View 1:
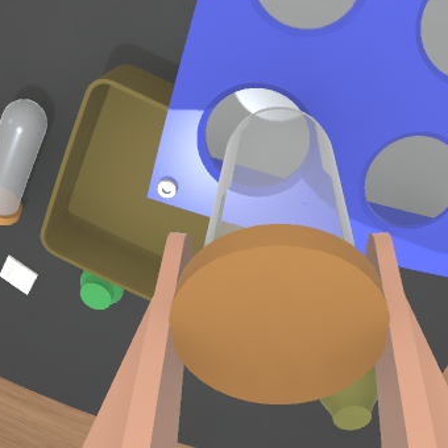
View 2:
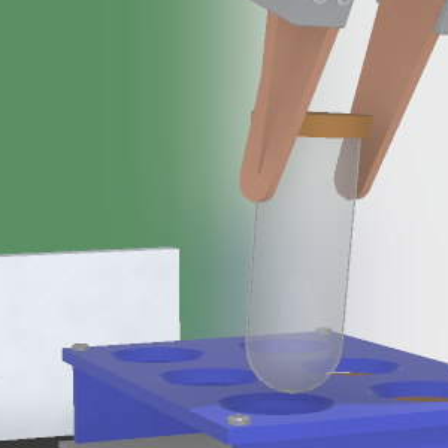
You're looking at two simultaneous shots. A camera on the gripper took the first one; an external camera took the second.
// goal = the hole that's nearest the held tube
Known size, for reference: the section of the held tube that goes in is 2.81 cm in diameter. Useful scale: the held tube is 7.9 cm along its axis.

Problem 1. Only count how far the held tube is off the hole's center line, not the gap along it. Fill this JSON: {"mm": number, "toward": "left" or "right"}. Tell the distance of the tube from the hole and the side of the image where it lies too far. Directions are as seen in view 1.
{"mm": 6, "toward": "right"}
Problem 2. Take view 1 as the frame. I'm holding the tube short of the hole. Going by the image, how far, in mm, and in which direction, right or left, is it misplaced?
6 mm, right
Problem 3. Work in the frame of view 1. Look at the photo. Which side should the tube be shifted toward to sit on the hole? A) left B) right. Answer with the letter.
A
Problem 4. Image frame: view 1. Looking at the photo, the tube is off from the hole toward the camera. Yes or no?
Yes
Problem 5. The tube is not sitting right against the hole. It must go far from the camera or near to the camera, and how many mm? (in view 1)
Far from the camera, by 2 mm.
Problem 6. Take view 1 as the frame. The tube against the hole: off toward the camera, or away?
toward the camera
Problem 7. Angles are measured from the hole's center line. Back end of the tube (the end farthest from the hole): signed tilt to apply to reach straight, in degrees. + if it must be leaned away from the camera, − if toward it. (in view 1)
-3°
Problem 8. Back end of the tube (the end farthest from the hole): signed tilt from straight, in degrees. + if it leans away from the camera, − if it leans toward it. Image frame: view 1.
3°
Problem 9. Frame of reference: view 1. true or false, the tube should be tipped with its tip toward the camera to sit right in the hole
false
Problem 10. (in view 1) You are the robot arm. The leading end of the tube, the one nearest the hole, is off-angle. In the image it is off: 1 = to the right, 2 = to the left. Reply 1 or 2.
2
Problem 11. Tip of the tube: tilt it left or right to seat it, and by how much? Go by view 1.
Right by 2°
